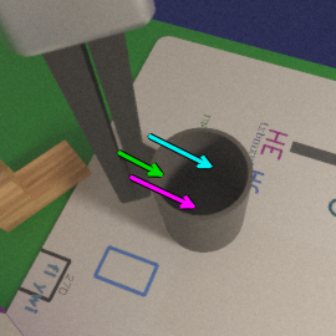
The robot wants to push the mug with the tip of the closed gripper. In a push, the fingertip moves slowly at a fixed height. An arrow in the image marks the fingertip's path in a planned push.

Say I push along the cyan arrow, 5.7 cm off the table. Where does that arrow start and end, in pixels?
From [150, 136] to [209, 166]

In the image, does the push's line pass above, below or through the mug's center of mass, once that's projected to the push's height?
Above it

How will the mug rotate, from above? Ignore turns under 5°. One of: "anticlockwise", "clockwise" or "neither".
clockwise
